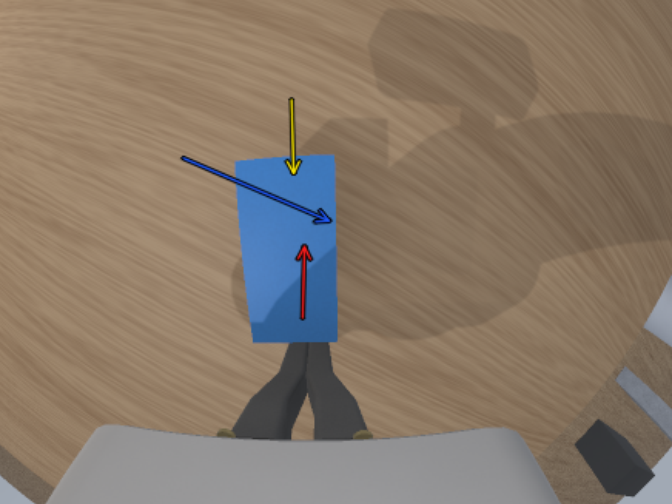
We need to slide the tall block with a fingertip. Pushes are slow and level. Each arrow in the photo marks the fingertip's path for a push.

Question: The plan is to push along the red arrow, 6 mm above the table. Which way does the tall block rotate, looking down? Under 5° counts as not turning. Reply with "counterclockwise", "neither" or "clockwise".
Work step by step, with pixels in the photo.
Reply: The push goes from [302, 318] to [304, 246].
In the photo, it goes mostly up.
The center of mass is at [300, 233]. Projected to the push's height, it's at [306, 222].
The push's line passes through the center of mass.
Pushing up, through the center of mass, slides it with almost no turn.
Answer: neither
